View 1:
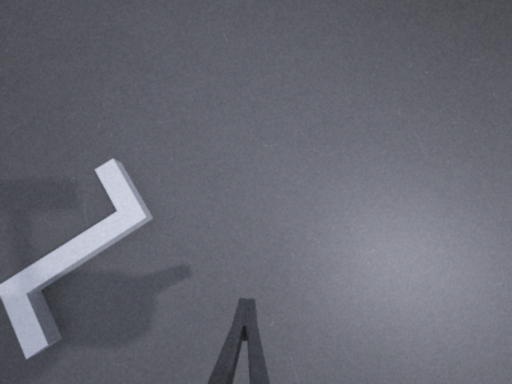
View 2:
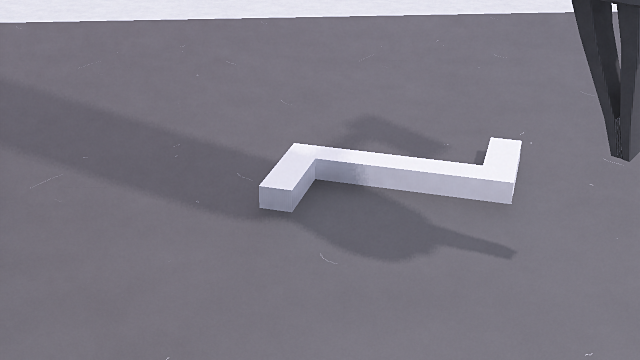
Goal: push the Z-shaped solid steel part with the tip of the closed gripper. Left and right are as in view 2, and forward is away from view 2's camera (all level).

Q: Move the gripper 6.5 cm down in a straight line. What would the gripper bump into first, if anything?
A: Nothing
